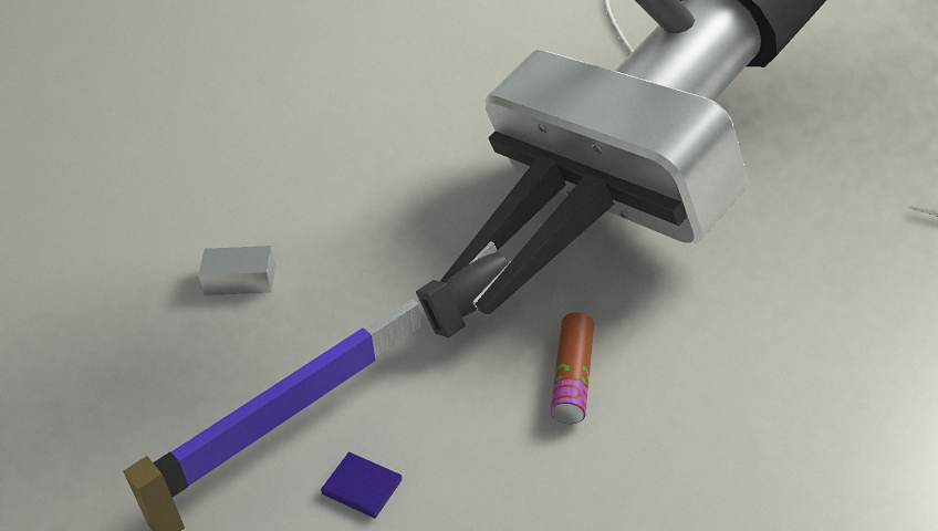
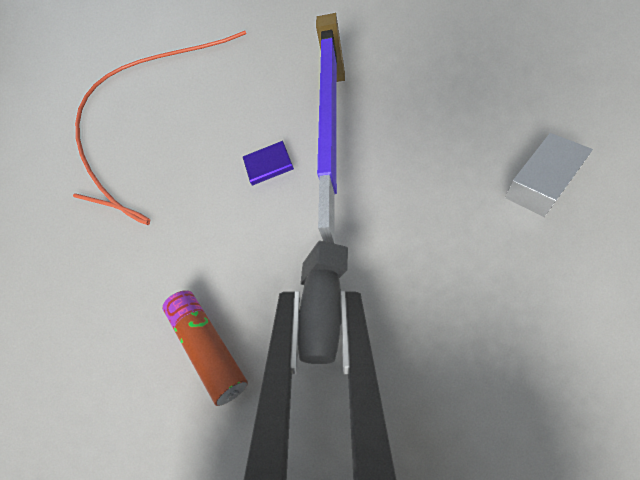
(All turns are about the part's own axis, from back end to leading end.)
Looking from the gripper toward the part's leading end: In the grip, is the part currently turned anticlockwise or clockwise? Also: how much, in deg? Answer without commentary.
clockwise, 18.9°
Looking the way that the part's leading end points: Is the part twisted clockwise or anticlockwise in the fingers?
clockwise
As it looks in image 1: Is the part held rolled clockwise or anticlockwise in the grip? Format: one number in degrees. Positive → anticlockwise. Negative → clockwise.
18.9
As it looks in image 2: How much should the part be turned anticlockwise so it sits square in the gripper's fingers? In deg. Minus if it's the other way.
18.9
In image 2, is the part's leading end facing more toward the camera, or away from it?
away
